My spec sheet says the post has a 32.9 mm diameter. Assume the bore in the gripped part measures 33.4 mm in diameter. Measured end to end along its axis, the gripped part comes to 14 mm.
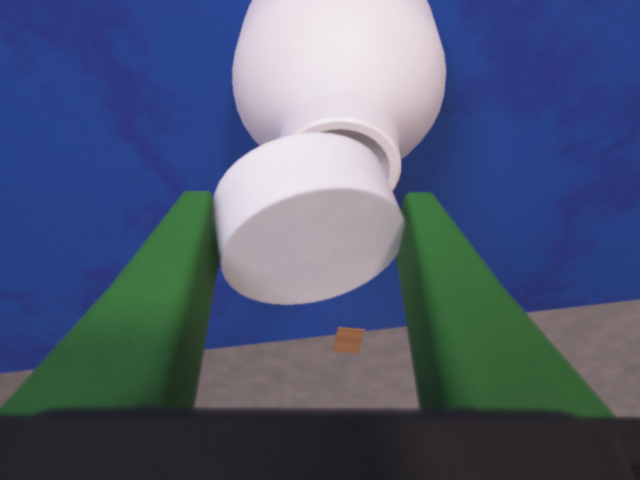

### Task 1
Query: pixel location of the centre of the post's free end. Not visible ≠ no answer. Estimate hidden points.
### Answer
[338, 172]
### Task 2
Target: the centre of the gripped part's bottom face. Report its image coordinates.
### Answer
[300, 199]
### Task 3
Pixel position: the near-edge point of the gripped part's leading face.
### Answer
[302, 132]
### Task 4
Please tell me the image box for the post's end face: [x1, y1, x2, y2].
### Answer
[279, 121, 398, 215]
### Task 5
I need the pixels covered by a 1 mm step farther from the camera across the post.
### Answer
3.0
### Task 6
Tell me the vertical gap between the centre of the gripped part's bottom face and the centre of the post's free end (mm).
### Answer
27.8 mm
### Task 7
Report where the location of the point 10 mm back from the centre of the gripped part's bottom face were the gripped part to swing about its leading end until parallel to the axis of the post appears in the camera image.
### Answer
[298, 232]
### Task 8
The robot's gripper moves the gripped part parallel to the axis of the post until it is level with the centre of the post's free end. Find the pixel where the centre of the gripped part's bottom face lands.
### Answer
[305, 125]
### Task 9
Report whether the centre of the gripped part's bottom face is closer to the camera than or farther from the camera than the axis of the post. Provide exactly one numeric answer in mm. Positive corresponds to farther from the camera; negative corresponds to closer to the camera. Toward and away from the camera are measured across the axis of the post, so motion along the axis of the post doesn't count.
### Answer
-14.3
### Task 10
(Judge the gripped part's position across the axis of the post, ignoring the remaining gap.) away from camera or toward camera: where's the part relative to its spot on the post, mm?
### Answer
toward camera, 14.3 mm
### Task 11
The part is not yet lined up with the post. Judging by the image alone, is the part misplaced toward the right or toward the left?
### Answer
Toward the left
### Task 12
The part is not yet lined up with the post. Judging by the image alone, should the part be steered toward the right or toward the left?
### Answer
Toward the right
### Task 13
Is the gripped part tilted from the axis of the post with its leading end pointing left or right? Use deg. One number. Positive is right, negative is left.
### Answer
-14.2
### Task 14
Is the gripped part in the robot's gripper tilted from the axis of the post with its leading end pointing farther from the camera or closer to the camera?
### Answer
Closer
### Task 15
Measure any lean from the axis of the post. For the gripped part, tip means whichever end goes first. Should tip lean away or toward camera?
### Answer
away
